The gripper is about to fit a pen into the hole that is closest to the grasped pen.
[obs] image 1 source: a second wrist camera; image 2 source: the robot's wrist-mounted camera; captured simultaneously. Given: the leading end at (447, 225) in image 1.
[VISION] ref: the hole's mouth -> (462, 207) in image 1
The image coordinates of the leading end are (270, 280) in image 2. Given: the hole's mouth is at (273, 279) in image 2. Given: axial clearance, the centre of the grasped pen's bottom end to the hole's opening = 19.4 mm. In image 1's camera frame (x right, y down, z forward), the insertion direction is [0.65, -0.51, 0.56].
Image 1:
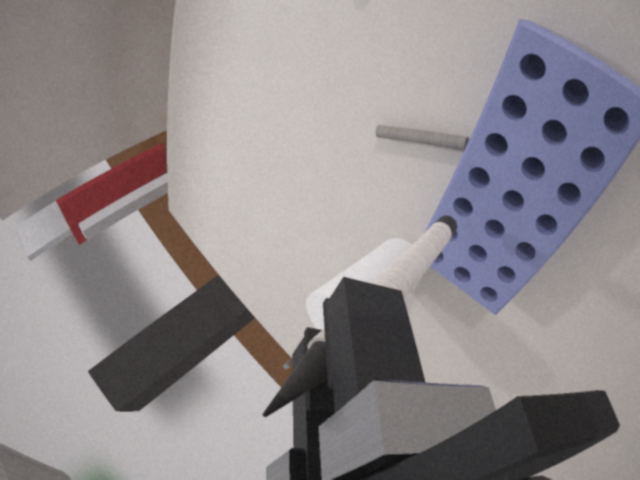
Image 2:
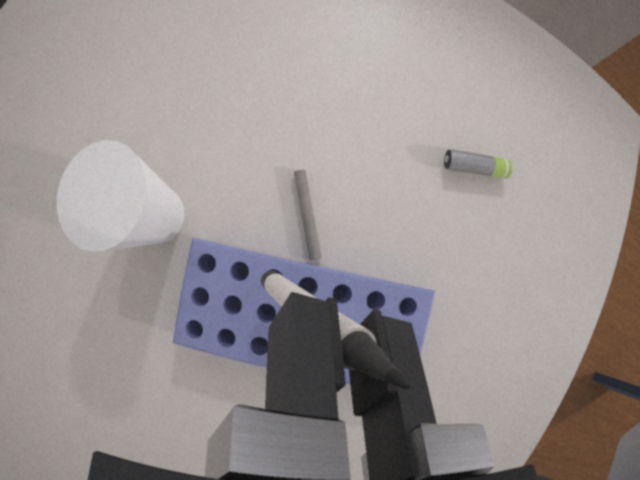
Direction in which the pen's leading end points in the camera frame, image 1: [0.56, -0.32, 0.77]
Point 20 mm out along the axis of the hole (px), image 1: (447, 226)
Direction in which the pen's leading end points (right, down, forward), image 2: [-0.33, -0.03, 0.94]
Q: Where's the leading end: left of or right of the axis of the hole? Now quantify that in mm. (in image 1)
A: 0.3 mm left
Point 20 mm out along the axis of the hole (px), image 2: (270, 281)
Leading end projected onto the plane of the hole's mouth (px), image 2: (273, 278)
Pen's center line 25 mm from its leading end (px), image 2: (280, 289)
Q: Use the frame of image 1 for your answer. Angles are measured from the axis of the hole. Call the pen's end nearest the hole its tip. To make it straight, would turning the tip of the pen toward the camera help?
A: Yes
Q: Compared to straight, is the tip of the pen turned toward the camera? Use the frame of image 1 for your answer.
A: No
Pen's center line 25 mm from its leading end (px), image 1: (432, 242)
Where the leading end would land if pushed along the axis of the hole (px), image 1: (462, 206)
